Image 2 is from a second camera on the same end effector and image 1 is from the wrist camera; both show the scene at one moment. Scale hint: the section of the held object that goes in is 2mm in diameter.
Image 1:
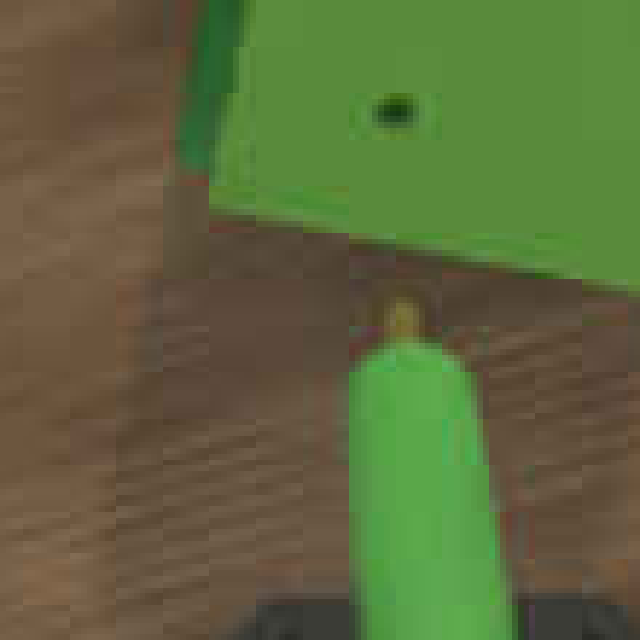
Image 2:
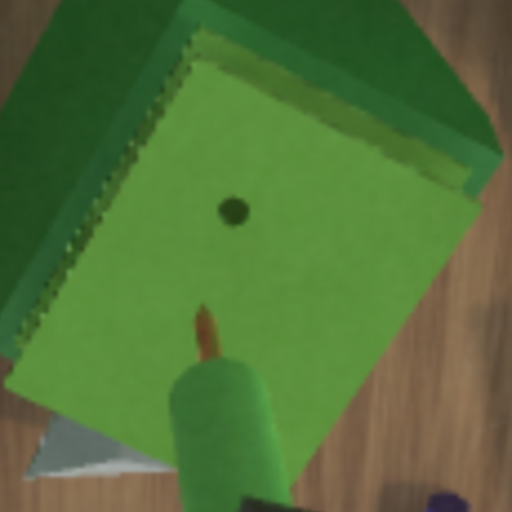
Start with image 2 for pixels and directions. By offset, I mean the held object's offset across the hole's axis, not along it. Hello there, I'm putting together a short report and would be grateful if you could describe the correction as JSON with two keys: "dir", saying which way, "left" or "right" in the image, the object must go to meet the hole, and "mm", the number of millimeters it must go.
{"dir": "right", "mm": 2.8}
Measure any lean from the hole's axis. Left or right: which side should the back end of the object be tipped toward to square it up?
Left
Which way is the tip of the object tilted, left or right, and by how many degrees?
Left, 6 degrees
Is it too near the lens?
Yes
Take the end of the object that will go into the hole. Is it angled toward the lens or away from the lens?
Toward the lens
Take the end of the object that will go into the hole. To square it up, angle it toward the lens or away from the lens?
Away from the lens
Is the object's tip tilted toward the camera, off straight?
Yes.
